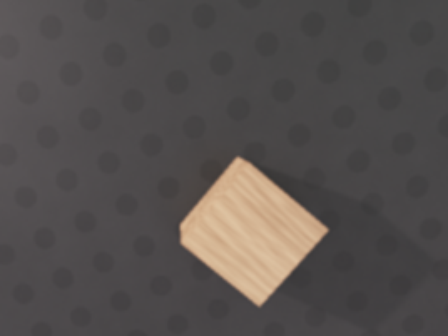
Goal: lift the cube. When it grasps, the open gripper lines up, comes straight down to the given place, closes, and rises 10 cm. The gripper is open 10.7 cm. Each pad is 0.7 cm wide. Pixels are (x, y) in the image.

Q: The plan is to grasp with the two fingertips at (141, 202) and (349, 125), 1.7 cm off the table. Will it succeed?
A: No
